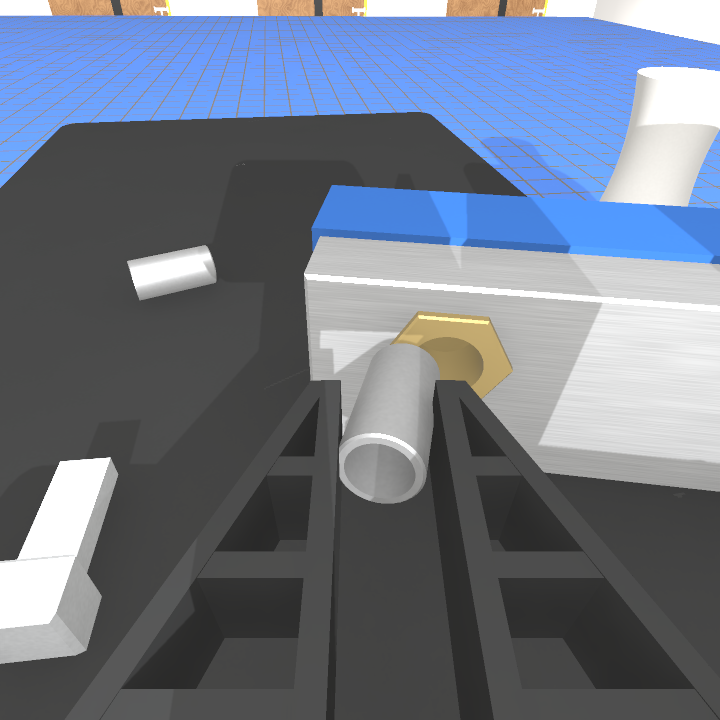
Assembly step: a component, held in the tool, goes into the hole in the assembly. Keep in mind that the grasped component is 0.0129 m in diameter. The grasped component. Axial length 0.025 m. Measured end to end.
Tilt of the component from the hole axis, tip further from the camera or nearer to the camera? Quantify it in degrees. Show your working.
If it were straight, the component would be seen about 41° from end-on
It's seen about 33° from end-on
Its tail end leans 41 - 33 = 8° nearer to the camera, so its tip points further from the camera
=> 8° further
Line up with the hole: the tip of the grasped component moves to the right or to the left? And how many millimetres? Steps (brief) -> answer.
Tip at [403, 374], hole at [446, 366]
Gap along the axis ≈ 3.3 mm
Pushed straight in, it lands at [405, 363]
Its miss has a component of 41.1 px to the left
Scale that way ≈ 5.46 px/mm
Offset = 41.1 / 5.46 = 7.5 mm
=> 7.5 mm right
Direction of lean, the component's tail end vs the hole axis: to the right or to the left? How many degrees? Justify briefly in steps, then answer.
Tip at [403, 374]
20 mm back along its center line: [385, 446]
If it were straight, that would be at [395, 461]
The difference has a component of 10.3 px to the left
At about 6.74 px/mm, that's 10.3 / 6.74 = 1.5 mm
Its tail end leans asin(1.5 / 20) = 4° that way, so its tip points to the right
=> 4° left
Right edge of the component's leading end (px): [439, 377]
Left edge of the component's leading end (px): [368, 371]
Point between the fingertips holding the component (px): [386, 414]
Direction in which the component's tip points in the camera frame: [0.21, -0.51, 0.84]
